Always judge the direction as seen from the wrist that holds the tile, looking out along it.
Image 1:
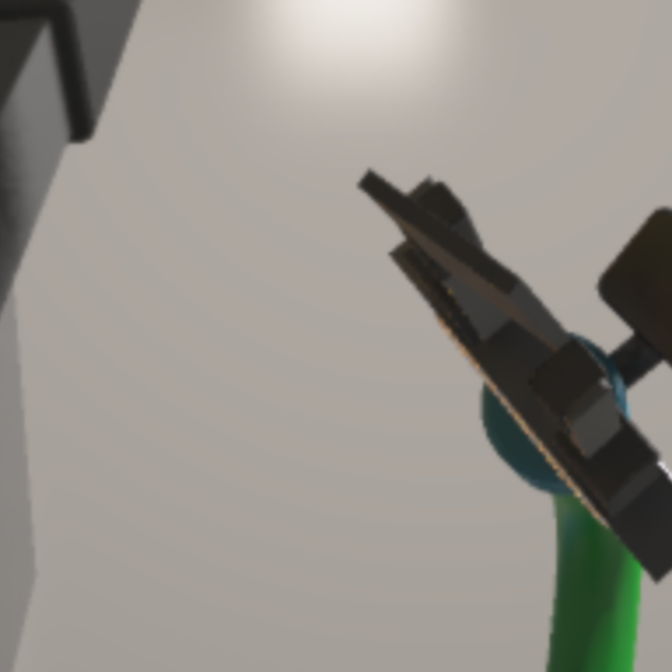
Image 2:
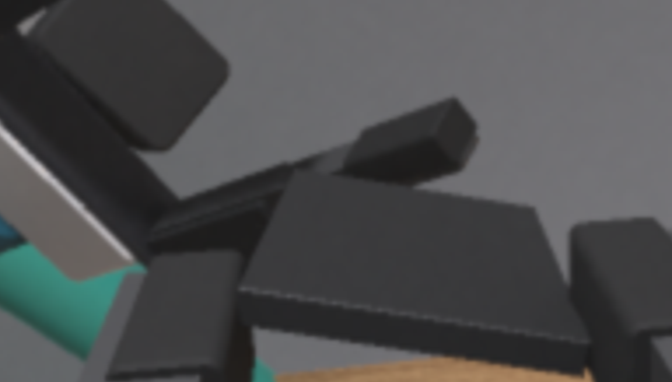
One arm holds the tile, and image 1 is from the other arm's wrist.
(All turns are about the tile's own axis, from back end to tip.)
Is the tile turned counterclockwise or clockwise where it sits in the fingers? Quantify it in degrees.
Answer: clockwise, 13°
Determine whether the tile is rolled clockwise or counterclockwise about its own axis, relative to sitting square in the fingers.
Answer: clockwise
